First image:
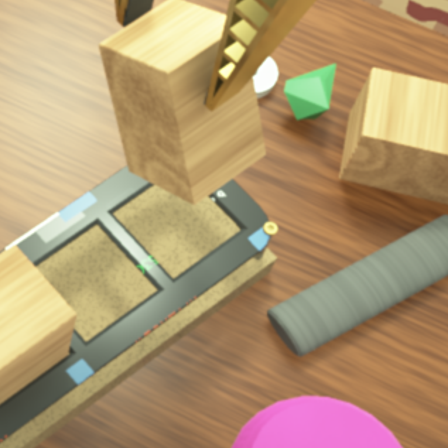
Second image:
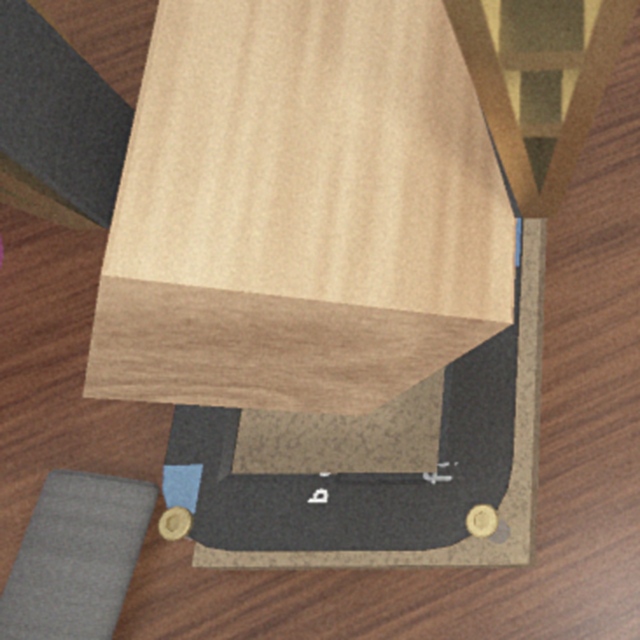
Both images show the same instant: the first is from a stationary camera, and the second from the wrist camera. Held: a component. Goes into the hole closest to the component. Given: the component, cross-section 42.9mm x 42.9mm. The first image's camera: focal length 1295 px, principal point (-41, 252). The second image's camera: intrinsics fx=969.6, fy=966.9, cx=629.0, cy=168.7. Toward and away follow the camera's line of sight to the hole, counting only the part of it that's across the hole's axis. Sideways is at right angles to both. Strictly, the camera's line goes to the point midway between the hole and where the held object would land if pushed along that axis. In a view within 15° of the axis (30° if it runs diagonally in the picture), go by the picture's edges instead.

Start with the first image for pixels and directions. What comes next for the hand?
Swing the component's tail end 23.9° right and 16.9° to the near side, pivoting on its leading end. Shift the component 2.3 mm to the far side. Then guide it straight in.

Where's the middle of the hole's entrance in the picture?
(177, 220)

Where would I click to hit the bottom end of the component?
(196, 163)

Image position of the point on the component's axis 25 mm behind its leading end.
(187, 117)

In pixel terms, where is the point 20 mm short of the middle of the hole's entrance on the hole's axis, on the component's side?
(184, 199)

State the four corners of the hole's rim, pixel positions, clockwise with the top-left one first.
(112, 212), (180, 165), (242, 228), (173, 277)

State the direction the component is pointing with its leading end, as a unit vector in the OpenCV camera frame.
[0.27, 0.75, 0.60]

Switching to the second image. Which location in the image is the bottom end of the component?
(250, 281)

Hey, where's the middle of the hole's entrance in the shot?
(344, 369)

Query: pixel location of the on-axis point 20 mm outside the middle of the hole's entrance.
(317, 345)

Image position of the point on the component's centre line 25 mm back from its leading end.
(277, 236)

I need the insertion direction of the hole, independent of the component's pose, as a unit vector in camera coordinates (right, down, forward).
[0.01, 0.43, 0.90]

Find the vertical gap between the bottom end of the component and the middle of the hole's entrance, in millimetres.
55.2

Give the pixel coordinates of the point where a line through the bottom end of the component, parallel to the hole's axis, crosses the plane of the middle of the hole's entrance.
(340, 360)

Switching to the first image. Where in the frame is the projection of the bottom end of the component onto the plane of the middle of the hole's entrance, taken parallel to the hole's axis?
(175, 223)

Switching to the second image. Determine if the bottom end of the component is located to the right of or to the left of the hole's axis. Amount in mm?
1.2 mm left
